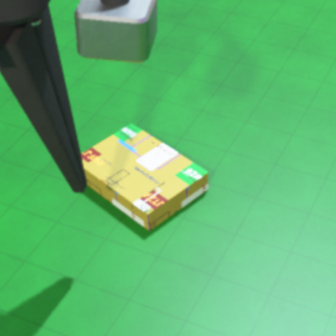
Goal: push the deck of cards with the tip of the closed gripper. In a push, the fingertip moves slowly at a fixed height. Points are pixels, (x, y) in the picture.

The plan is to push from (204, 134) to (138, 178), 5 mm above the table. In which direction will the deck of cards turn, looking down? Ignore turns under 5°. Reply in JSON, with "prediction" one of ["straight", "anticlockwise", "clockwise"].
{"prediction": "straight"}
